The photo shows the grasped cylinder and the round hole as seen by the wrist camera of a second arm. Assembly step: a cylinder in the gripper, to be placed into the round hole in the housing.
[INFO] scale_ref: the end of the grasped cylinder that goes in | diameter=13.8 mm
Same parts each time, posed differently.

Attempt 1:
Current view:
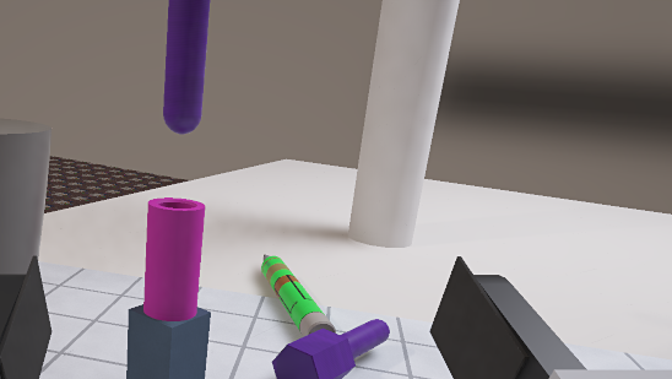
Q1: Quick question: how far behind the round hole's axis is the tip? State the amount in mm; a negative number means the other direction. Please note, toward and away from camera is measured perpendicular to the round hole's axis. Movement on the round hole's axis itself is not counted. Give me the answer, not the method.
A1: 0.0

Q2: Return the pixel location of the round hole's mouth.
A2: (176, 203)

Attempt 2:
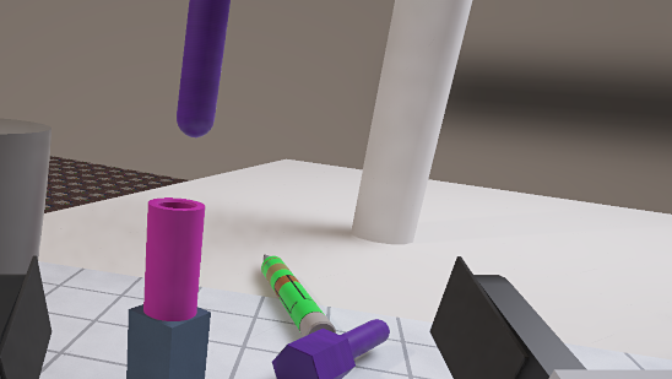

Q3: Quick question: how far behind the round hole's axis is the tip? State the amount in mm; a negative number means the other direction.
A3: 0.2

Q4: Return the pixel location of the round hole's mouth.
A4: (176, 203)

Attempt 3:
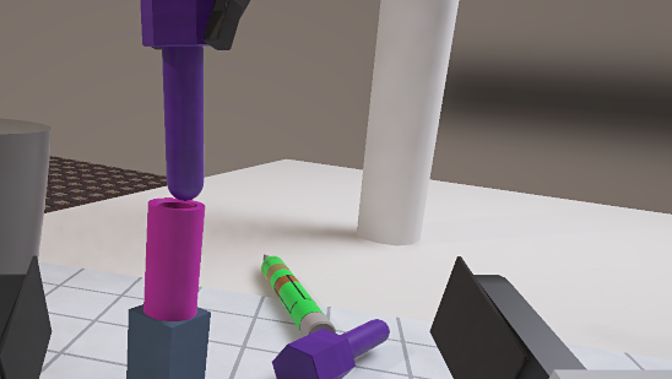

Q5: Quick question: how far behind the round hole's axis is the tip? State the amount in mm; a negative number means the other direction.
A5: -3.3

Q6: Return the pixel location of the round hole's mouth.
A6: (176, 203)

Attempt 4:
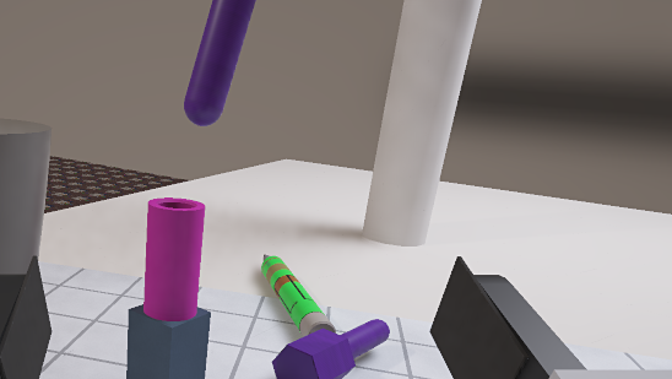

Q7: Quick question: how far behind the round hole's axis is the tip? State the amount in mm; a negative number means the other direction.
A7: -7.7

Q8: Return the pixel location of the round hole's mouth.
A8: (176, 203)

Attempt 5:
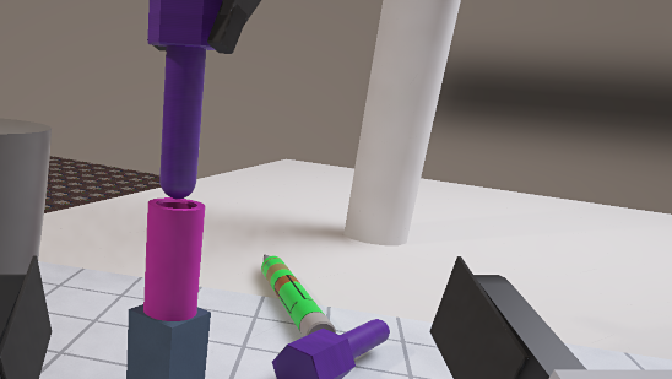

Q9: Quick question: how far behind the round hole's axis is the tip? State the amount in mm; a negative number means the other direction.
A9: 0.0

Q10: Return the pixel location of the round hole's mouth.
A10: (176, 203)

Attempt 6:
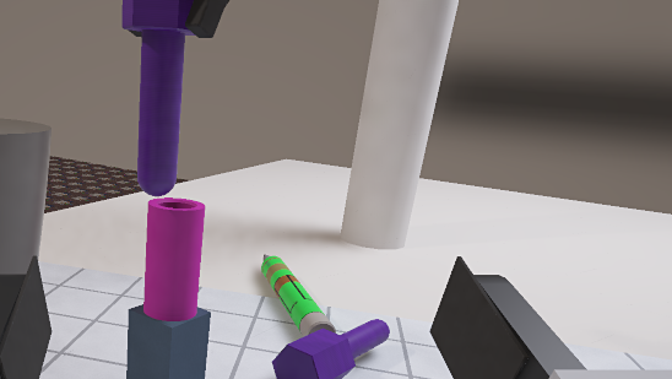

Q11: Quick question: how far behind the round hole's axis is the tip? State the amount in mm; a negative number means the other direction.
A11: -14.2

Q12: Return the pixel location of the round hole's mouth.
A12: (176, 203)
